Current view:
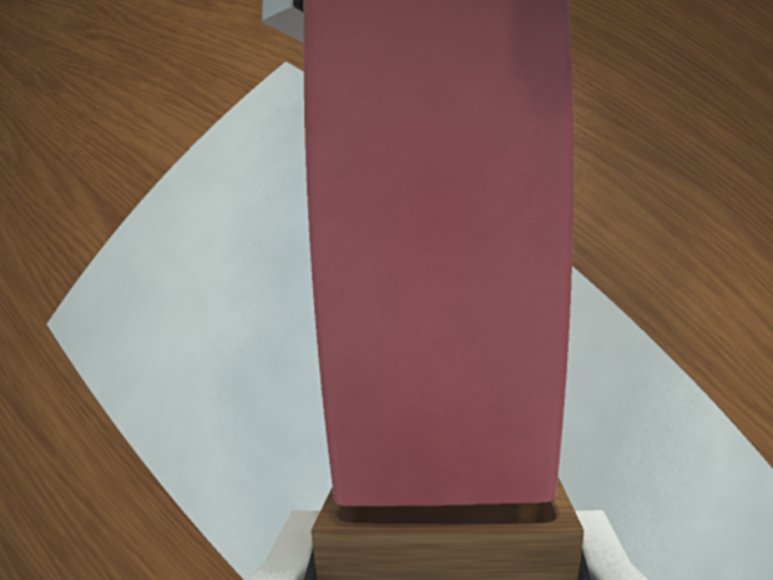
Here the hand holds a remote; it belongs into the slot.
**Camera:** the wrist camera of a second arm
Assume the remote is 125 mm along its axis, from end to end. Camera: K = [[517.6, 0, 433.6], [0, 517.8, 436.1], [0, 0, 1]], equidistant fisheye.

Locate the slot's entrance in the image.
(447, 500)
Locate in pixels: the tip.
(444, 484)
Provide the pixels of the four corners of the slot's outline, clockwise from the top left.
(351, 480), (543, 480), (560, 521), (334, 521)
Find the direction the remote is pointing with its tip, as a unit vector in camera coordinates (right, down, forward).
[0.02, 0.91, 0.41]
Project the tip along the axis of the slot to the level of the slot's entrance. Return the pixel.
(444, 514)
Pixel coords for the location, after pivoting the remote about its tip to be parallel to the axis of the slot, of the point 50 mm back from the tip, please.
(443, 254)
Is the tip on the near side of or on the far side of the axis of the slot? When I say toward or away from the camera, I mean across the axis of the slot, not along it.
near side
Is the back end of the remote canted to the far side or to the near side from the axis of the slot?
near side
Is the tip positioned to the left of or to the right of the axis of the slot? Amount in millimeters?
left, 0.7 mm
